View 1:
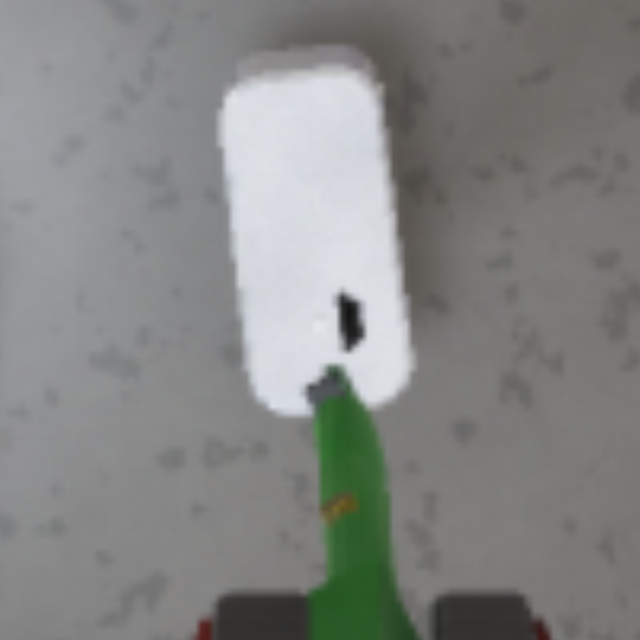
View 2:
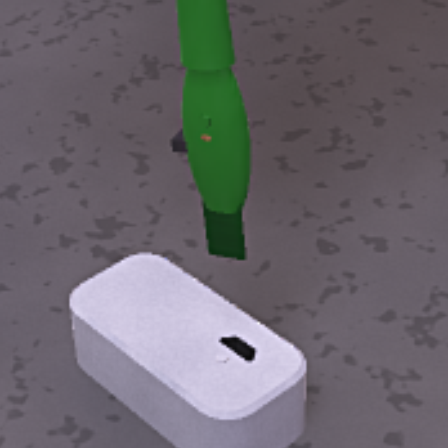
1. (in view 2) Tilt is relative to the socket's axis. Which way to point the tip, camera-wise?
Away from the camera.

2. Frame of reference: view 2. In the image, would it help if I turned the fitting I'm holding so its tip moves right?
No

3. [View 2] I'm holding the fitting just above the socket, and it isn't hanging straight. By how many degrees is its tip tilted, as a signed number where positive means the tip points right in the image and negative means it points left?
4°

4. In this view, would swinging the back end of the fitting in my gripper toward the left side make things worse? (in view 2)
Yes

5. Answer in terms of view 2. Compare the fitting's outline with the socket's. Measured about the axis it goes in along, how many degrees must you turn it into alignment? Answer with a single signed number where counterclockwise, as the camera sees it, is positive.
-21 degrees

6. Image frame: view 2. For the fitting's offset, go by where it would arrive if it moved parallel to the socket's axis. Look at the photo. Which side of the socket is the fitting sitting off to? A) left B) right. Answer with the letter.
A

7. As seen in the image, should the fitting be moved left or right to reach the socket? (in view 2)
Right

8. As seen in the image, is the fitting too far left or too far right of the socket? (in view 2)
Too far left
